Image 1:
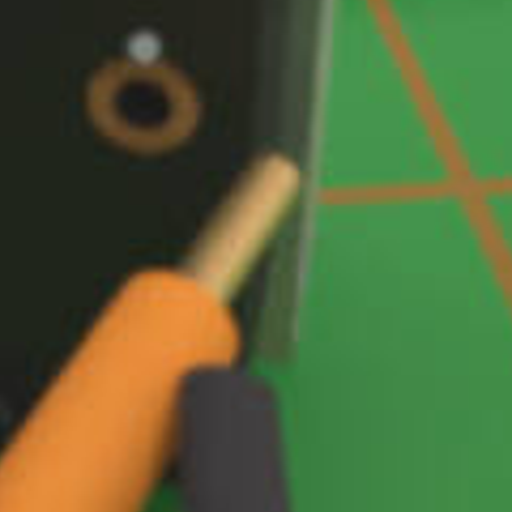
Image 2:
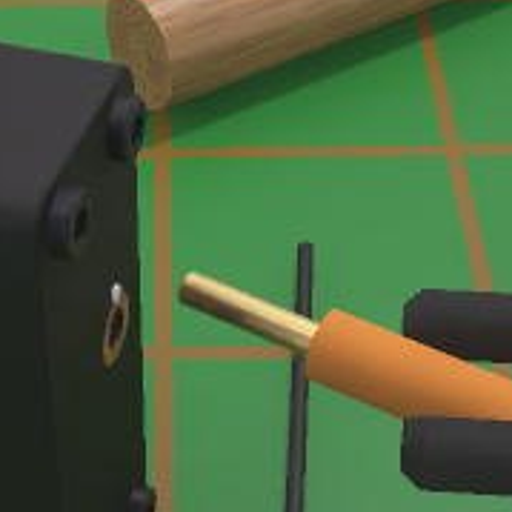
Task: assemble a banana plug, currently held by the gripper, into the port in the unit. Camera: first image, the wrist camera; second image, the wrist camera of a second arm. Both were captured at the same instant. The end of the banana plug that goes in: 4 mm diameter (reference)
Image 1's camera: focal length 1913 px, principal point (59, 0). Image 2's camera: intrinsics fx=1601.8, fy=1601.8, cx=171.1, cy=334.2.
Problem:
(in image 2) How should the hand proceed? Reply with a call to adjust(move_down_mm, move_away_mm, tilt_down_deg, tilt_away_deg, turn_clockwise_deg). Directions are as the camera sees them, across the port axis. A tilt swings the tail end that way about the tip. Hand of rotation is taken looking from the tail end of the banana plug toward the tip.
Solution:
adjust(6.2, -8.8, -10, 10, 0)
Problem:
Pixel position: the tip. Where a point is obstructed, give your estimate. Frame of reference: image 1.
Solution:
(277, 174)
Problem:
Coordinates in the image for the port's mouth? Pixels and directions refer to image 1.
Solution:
(142, 105)
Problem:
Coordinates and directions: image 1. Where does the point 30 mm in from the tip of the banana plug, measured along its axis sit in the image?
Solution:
(96, 445)
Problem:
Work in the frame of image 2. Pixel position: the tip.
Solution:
(183, 286)
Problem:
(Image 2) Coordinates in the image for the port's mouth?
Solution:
(116, 328)
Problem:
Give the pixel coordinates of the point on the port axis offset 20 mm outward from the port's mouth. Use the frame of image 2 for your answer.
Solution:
(292, 367)
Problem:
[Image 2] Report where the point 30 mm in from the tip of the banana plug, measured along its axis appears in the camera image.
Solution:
(421, 385)
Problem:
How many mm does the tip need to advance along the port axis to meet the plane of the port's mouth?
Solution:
4.3 mm
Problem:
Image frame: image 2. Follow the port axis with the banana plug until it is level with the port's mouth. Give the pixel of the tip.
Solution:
(147, 278)
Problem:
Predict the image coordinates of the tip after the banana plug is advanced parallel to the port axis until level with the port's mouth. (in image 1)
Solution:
(284, 140)
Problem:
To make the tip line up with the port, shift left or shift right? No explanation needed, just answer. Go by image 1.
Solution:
Left
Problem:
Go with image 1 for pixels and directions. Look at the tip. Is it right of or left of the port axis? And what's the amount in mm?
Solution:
Right, 10.8 mm
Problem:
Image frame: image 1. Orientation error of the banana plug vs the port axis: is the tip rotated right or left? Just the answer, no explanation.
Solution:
Right
